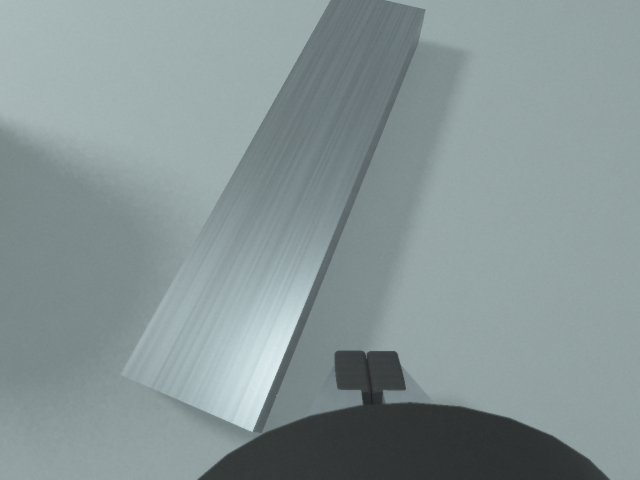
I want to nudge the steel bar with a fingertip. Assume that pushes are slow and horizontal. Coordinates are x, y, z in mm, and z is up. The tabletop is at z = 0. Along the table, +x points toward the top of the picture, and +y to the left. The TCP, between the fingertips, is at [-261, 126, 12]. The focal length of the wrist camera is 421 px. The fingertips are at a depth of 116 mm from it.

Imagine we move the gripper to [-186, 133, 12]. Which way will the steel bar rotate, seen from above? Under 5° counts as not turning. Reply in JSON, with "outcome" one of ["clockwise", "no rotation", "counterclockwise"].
{"outcome": "no rotation"}
